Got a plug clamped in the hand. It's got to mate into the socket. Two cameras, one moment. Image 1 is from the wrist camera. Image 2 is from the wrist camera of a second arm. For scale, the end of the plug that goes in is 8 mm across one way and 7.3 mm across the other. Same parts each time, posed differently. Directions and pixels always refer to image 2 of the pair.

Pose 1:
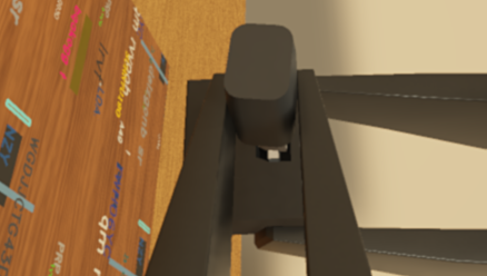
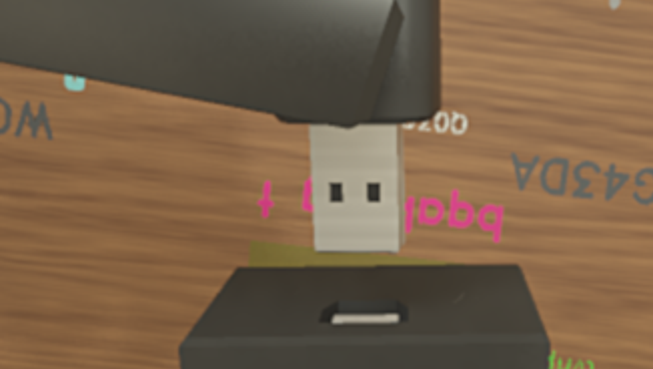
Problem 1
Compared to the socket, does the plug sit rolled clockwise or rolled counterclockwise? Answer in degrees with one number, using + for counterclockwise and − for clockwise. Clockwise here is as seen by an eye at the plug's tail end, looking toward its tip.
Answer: -7

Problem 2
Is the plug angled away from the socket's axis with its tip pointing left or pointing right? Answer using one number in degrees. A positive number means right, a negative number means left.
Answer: 0

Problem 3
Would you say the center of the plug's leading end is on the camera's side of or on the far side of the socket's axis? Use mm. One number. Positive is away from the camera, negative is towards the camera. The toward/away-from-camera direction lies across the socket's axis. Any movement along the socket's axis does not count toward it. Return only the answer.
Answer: 0.0
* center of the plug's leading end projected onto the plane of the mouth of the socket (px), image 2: [365, 310]

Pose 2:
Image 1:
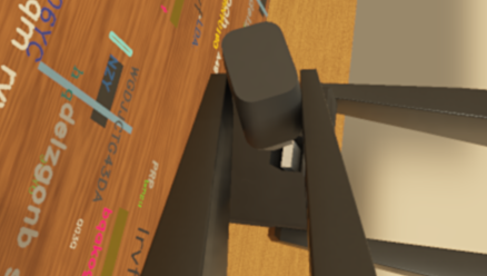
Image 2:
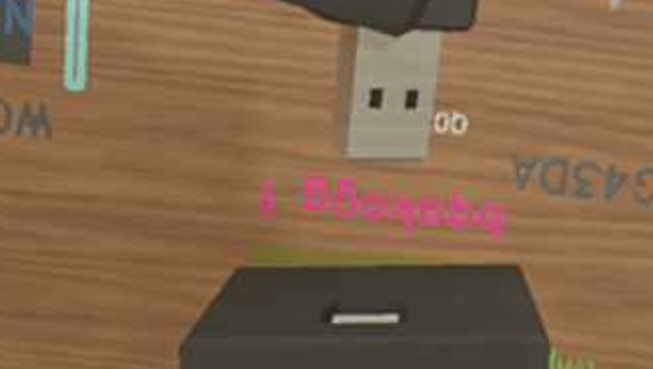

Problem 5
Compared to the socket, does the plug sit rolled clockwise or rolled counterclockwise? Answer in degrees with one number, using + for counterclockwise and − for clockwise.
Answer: +25

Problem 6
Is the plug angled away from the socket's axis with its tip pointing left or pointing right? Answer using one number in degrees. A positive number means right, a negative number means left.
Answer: -7

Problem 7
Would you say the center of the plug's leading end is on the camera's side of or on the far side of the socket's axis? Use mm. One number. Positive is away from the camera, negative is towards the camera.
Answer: +0.8
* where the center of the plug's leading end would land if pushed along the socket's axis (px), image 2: [376, 308]

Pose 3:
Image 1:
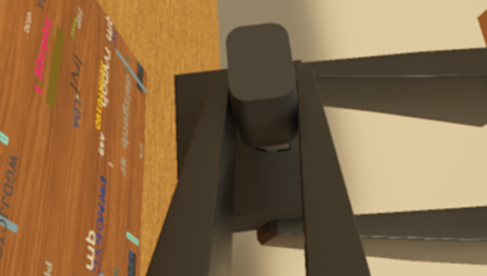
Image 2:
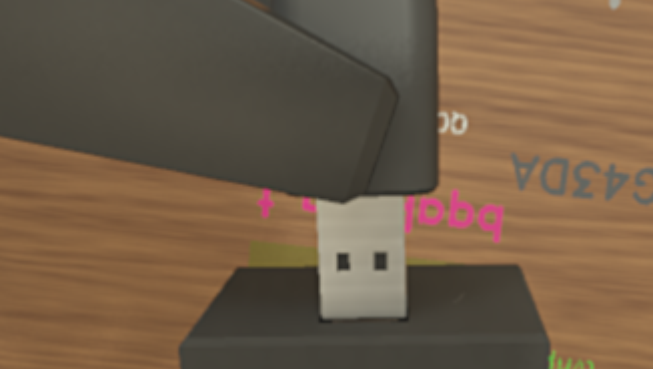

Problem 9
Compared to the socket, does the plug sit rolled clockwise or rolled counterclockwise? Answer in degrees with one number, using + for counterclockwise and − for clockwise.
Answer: 0

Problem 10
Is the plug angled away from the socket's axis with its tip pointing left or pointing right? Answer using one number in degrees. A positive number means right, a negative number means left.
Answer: 0

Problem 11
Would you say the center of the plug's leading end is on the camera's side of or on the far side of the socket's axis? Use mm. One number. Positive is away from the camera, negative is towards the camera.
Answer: -0.1
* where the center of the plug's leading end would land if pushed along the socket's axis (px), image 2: [365, 311]

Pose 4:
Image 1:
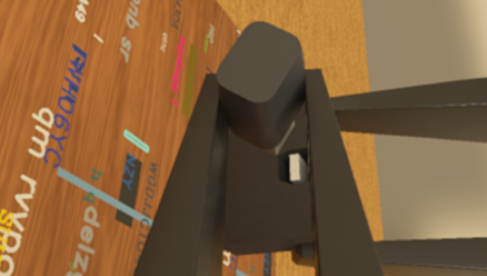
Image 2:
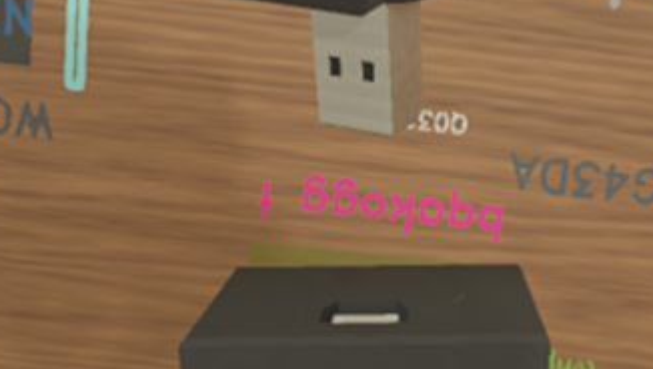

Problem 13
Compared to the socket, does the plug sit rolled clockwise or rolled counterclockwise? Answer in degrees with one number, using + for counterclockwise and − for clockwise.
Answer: -31

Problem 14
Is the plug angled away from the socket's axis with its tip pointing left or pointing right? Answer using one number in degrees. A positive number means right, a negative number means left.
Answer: +2

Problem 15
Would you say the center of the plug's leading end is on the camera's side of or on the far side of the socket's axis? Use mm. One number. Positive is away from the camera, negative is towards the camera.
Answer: -0.1
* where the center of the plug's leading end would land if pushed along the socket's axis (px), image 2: [382, 310]

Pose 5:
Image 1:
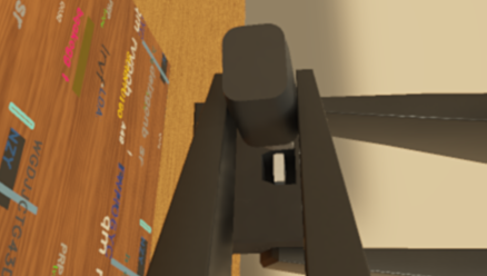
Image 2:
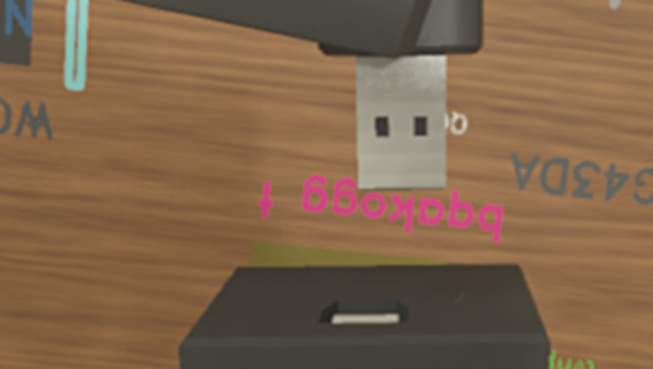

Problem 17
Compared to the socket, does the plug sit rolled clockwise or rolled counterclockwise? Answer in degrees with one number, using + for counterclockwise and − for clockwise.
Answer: +1

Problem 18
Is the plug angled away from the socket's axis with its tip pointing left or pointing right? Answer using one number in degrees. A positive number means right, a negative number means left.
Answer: 0

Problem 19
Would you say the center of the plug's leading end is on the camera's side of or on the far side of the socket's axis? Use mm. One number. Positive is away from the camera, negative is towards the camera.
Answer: -0.2
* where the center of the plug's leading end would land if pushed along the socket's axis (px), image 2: [404, 310]
